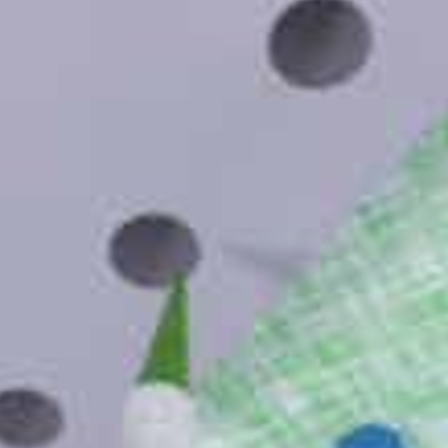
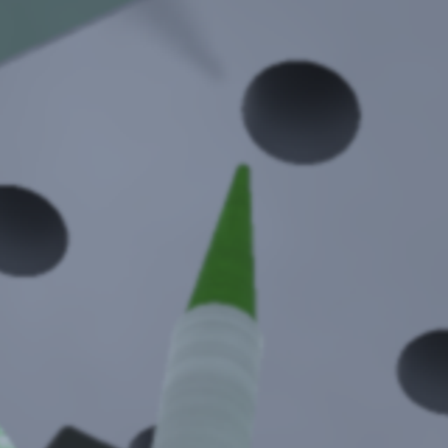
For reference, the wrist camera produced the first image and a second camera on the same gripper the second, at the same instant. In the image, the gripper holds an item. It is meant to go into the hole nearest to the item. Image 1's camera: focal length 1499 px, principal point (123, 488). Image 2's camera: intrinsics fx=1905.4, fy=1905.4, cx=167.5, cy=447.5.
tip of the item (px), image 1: (180, 277)
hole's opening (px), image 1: (154, 252)
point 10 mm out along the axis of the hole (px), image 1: (153, 305)
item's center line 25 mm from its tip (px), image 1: (157, 426)
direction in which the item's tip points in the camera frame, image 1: [0.12, -0.69, 0.72]
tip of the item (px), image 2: (243, 169)
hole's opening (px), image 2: (300, 113)
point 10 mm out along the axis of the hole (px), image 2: (285, 174)
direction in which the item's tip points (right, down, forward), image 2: [0.12, -0.69, 0.72]
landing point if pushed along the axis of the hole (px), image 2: (257, 119)
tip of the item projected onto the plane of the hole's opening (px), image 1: (180, 233)

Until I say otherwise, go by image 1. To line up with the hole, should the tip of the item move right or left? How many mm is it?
left, 2.9 mm

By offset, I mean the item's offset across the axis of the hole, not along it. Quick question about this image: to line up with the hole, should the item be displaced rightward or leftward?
It should be displaced leftward.

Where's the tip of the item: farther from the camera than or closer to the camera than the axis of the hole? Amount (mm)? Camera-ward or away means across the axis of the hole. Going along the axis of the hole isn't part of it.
closer, 2.7 mm

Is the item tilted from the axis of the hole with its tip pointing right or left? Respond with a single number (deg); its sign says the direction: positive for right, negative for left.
4.9

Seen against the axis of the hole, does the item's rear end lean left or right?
left

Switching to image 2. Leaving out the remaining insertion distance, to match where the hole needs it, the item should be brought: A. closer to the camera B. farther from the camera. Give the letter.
A

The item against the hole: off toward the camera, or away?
away
